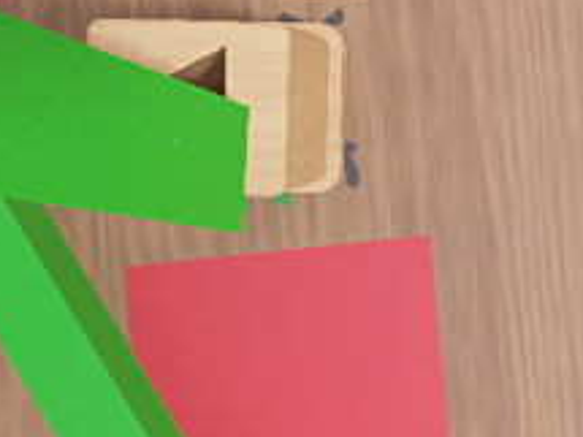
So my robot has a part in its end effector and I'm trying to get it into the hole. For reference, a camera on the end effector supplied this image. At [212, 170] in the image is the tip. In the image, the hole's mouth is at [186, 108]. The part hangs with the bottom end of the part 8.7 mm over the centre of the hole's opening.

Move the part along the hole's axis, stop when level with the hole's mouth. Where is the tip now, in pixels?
[225, 167]
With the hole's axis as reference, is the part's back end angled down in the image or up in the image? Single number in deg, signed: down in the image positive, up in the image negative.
-8
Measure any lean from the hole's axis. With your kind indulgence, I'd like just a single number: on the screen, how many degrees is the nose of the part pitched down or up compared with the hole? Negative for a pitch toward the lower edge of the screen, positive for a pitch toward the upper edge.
-8°
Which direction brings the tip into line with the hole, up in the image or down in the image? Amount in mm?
up, 8 mm
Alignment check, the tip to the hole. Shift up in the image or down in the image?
up
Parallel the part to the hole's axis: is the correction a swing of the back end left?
no
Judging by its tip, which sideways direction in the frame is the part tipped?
Right
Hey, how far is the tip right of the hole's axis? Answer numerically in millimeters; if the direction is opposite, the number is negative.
+5
